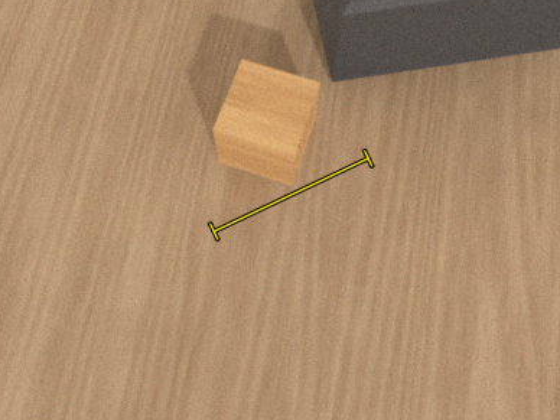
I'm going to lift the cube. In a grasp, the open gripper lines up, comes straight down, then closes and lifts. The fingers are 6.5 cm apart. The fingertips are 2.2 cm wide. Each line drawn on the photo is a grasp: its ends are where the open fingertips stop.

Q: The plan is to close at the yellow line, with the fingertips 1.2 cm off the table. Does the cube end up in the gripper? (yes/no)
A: no
